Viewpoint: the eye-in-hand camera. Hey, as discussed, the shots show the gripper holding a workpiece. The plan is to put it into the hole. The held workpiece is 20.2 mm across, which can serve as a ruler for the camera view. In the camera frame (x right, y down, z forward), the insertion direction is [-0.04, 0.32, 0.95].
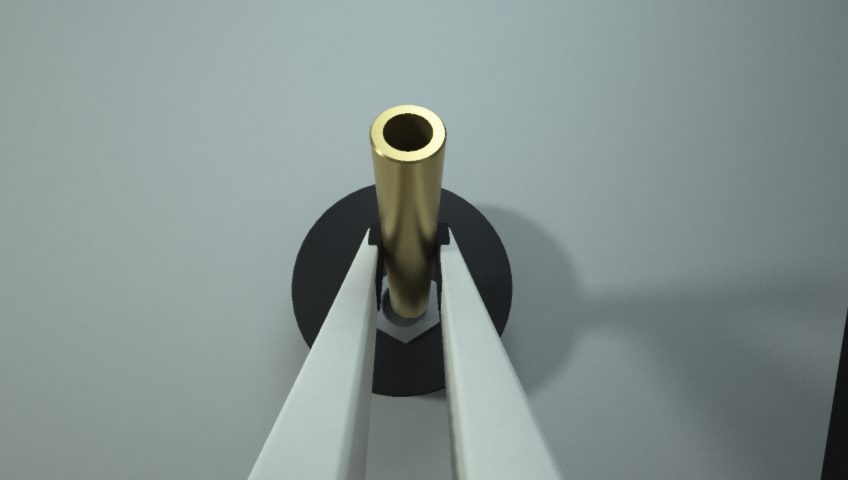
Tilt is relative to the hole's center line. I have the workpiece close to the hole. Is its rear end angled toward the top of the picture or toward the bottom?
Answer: Top
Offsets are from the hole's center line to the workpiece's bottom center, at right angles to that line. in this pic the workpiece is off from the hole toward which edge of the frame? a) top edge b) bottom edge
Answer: a
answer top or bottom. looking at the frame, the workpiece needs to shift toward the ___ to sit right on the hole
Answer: bottom
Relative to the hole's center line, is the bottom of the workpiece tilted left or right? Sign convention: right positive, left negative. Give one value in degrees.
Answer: 1
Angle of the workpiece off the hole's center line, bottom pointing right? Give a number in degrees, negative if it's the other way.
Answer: 1
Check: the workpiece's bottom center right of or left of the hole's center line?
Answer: Right
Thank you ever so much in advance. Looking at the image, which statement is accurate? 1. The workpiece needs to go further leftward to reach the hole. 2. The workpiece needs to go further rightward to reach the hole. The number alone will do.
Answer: 1
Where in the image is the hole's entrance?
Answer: [404, 303]
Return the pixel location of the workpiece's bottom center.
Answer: [409, 299]
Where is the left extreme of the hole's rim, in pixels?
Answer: [382, 303]
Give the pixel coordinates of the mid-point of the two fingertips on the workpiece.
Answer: [409, 237]
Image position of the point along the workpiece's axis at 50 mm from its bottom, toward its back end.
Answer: [409, 257]
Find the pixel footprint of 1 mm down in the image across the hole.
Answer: 1.9
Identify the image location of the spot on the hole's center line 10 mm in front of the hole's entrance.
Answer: [404, 299]
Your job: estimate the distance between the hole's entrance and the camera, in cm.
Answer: 22.7 cm
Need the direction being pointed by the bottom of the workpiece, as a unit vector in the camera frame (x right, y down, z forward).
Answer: [-0.03, 0.47, 0.88]
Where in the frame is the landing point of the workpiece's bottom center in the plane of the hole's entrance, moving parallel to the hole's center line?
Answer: [409, 301]
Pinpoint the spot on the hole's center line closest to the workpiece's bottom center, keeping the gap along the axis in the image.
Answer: [404, 301]
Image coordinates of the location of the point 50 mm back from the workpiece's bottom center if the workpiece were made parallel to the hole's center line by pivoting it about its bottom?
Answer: [411, 276]
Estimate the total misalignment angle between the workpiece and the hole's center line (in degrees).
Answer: 9°
